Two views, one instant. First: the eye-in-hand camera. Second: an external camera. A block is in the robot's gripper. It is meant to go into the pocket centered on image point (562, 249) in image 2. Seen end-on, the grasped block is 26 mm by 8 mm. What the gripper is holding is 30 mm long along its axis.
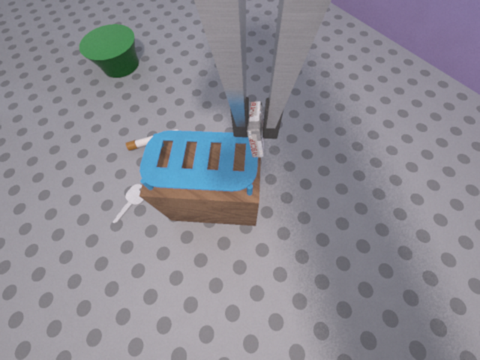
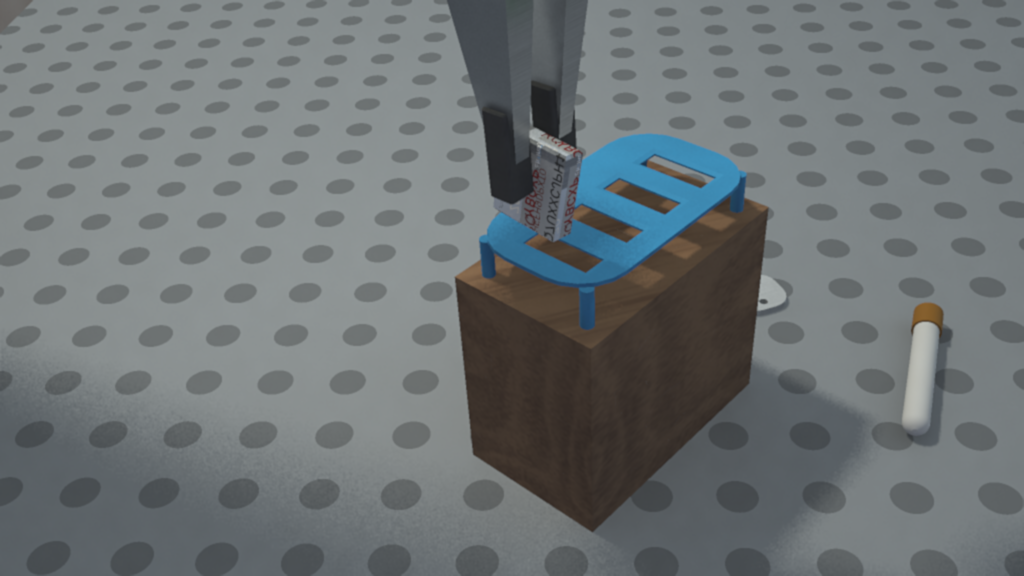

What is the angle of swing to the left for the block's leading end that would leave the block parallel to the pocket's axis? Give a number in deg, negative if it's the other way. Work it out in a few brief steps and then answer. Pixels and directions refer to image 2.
Leading end at (531, 222)
20 mm back along its center line: (538, 166)
If it were straight, that would be at (528, 168)
The difference has a component of 10.1 px to the right
At about 3.27 px/mm, that's 10.1 / 3.27 = 3.1 mm
Its top leans asin(3.1 / 20) = 9° that way, so its leading end points to the left
=> -9

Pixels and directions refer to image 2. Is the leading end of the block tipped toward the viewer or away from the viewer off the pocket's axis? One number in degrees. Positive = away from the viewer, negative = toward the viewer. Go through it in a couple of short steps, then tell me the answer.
If it were straight, the block would be seen about 56° from end-on
It's seen about 59° from end-on
Its top leans 59 - 56 = 3° away from the viewer, so its leading end points toward the viewer
=> -3

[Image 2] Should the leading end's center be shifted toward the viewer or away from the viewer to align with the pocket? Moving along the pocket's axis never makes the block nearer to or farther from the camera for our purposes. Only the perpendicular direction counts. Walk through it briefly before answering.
Image 2: leading end at (531, 222), pocket at (562, 249)
Image 1: leading end at (258, 143), pocket at (239, 156)
Let g be the gap along the axis, d the offset away from image 2's camera, and s the offset to the right in image 2
s ≈ -10.0 mm
In image 2 it looks 8.7 mm out along the axis: 0.81 g + 0.58 d + 0.01 s = 8.7
In image 1 it looks 8.4 mm out along the axis: 0.51 g - 0.49 d + 0.71 s = 8.4
Solving: g = 19.2 mm, d = -11.6 mm
=> Away
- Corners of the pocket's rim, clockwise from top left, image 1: (235, 142), (246, 142), (244, 171), (232, 170)
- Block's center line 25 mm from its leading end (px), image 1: (255, 120)
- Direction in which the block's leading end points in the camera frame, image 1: [0.17, 0.49, 0.86]
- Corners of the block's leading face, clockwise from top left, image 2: (496, 209), (510, 203), (566, 235), (553, 242)
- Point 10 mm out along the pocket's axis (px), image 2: (562, 224)
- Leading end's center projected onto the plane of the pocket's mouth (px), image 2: (533, 271)
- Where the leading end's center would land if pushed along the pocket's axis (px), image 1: (258, 156)

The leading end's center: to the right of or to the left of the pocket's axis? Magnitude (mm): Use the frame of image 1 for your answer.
Right, 15.6 mm

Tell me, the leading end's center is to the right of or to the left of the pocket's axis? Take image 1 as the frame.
Right
